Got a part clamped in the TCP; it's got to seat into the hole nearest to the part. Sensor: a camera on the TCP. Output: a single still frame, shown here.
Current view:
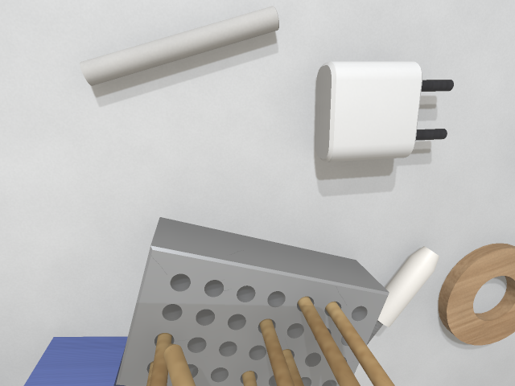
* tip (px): x=170, y=345
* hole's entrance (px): x=172, y=312
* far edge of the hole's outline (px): x=171, y=320
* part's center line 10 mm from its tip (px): x=179, y=371
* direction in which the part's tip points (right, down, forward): [-0.45, -0.25, 0.86]
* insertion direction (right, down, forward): [-0.18, -0.26, 0.95]
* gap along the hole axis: 0.0206 m
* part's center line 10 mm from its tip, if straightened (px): x=167, y=373
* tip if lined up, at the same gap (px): x=167, y=357
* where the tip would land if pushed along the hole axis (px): x=175, y=302
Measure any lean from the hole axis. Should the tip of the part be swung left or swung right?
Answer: It should be swung right.
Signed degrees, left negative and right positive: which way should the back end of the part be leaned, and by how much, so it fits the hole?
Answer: -16°
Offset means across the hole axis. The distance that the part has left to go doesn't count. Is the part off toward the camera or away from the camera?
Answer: toward the camera
